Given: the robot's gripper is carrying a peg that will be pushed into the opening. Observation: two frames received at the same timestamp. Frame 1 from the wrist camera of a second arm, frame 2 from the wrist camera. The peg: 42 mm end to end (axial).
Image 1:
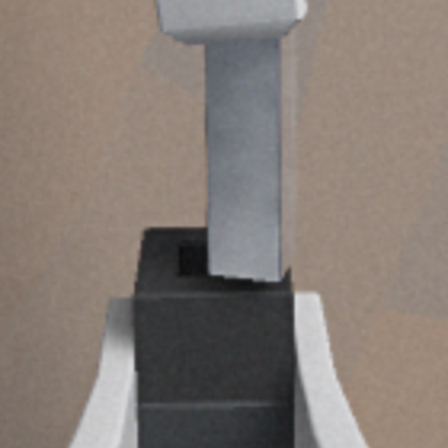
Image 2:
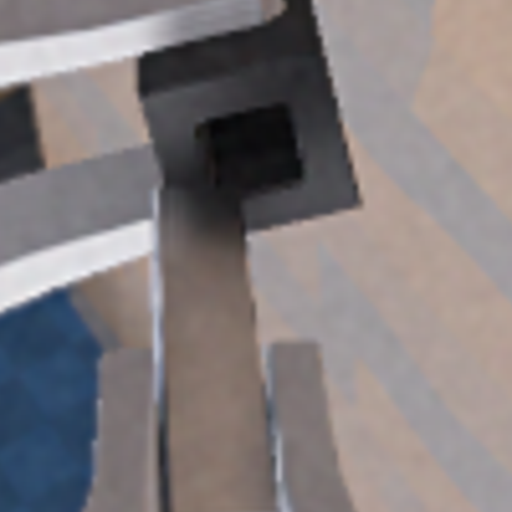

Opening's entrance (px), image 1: [213, 257]
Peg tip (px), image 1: [252, 261]
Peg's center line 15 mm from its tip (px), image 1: [251, 129]
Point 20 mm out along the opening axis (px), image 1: [210, 90]
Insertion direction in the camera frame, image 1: [0.01, 0.98, 0.21]
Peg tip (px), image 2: [194, 225]
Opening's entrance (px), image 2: [252, 153]
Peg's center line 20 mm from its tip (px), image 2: [206, 364]
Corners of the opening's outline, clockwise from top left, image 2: [197, 125], [286, 104], [306, 180], [218, 201]
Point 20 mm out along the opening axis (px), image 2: [271, 282]
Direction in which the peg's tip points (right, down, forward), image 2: [-0.05, -0.37, 0.93]
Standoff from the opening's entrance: 2.7 mm
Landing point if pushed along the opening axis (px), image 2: [193, 208]
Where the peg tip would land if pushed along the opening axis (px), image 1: [252, 284]

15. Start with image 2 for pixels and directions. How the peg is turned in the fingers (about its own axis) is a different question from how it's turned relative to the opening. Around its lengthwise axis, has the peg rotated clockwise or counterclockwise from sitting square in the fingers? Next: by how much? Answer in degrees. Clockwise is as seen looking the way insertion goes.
Clockwise, 4°

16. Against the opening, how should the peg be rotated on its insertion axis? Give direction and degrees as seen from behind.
Anticlockwise 15°

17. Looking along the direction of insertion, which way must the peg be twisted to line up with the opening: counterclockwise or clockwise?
counterclockwise

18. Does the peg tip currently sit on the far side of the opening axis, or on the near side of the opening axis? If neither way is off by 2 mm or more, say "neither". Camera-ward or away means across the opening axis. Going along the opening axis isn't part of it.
Far side

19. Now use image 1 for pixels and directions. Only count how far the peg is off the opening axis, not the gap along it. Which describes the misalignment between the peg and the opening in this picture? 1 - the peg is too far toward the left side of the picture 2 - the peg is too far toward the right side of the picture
2

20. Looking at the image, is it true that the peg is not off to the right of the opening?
No

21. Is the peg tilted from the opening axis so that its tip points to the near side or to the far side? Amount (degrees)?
0°
